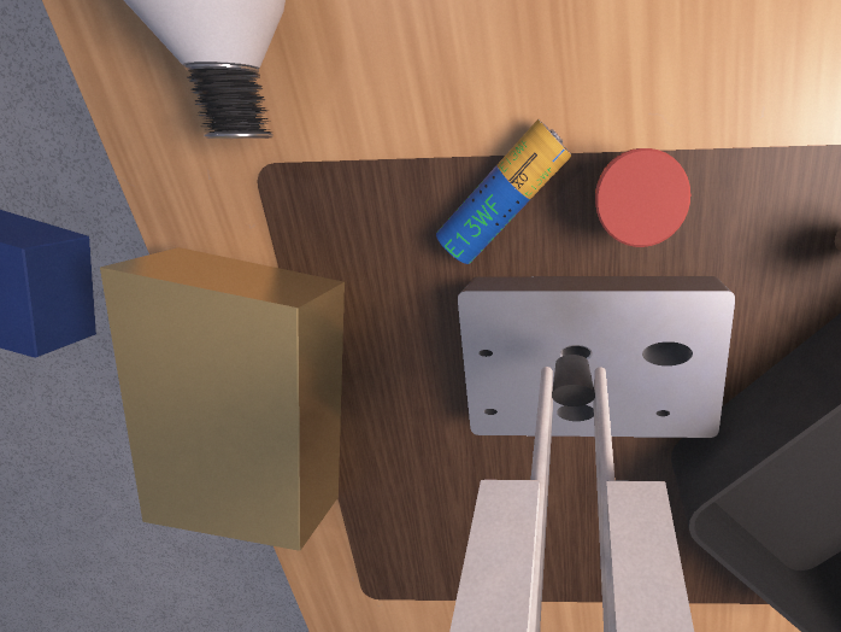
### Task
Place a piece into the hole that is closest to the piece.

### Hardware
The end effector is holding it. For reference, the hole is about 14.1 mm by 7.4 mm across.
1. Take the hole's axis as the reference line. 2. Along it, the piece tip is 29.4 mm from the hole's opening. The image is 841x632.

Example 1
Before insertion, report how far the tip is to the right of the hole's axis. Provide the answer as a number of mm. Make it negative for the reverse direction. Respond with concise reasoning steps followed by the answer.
Tip at [572, 362], hole at [575, 353]
Gap along the axis ≈ 29.4 mm
Pushed straight in, it lands at [573, 338]
Its miss has a component of 3.0 px to the left
Scale that way ≈ 2.09 px/mm
Offset = 3.0 / 2.09 = 1.4 mm
So: -1.4
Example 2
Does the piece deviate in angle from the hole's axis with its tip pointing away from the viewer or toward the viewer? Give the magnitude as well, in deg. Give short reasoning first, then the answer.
If it were straight, the piece would be seen about 24° from end-on
It's seen about 11° from end-on
Its back end leans 24 - 11 = 13° toward the viewer, so its tip points away from the viewer
So: Away, 13°
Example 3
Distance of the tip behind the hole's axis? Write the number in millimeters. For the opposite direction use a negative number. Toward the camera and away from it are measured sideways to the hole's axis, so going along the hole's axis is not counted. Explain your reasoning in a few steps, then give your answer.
Tip at [572, 362], hole at [575, 353]
Gap along the axis ≈ 29.4 mm
Pushed straight in, it lands at [573, 338]
Its miss has a component of 15.3 px toward the viewer
Scale that way ≈ 1.94 px/mm
Offset = 15.3 / 1.94 = 7.9 mm
So: -7.9
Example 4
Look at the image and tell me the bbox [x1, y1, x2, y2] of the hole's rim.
[561, 346, 590, 360]
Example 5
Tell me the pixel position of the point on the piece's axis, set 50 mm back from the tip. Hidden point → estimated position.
[573, 392]
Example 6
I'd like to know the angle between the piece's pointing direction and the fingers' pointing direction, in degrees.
24°
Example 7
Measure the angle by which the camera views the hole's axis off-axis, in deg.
22°
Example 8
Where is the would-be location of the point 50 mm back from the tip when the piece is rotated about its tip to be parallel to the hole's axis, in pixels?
[567, 423]
